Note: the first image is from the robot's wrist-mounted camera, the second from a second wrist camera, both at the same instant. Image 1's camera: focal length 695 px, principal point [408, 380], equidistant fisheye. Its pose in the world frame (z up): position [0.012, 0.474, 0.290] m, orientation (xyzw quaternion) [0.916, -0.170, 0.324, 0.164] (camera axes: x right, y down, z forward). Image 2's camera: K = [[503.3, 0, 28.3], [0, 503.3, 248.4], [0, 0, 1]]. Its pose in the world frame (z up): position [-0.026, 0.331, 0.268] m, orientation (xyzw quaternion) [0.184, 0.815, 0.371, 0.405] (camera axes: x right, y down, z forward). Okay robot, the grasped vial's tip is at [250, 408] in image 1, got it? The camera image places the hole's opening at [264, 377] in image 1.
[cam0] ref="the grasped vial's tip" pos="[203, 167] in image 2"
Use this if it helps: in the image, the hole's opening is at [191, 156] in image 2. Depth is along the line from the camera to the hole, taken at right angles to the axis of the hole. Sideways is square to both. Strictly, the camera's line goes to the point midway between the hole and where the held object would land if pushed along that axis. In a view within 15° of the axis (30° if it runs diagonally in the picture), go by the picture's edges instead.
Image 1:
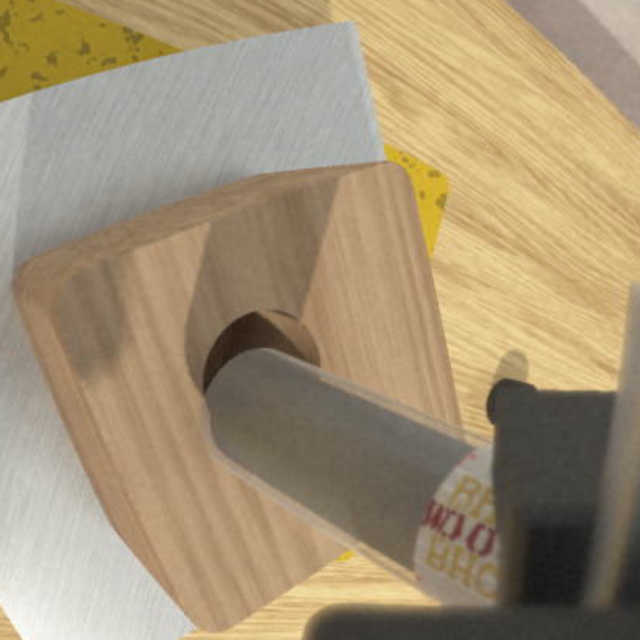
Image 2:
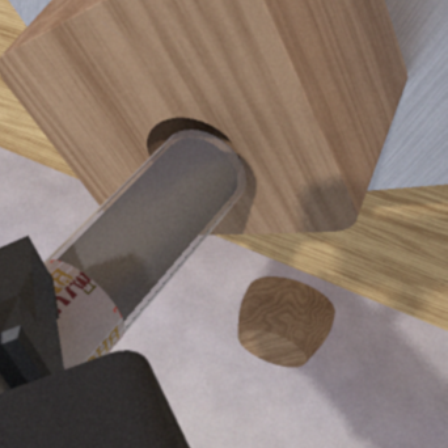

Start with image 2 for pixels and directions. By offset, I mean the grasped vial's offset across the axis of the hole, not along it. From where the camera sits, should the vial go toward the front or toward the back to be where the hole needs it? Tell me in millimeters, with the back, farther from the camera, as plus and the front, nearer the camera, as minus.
+8 mm

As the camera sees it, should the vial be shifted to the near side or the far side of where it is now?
the far side

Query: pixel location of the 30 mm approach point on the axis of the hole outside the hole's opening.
[151, 223]

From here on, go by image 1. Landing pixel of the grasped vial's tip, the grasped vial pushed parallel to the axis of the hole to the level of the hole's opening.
[232, 399]

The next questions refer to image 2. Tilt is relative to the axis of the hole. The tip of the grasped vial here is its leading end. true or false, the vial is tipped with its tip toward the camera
false

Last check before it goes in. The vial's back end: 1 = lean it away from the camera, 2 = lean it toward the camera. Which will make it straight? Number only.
1

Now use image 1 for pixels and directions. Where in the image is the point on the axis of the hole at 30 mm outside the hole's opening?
[339, 405]

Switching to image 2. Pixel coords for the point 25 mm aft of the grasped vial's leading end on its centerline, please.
[156, 218]

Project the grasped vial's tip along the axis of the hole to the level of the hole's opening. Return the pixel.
[214, 148]

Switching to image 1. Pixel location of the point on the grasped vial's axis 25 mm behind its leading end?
[328, 449]

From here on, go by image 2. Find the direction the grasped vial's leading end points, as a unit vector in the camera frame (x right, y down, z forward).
[0.67, -0.64, 0.39]

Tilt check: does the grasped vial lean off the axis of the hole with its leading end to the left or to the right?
Right

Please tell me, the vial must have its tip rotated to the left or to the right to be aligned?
To the left.

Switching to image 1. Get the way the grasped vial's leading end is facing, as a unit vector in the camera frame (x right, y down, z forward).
[-0.74, -0.29, 0.61]

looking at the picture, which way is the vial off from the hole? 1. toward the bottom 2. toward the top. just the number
1
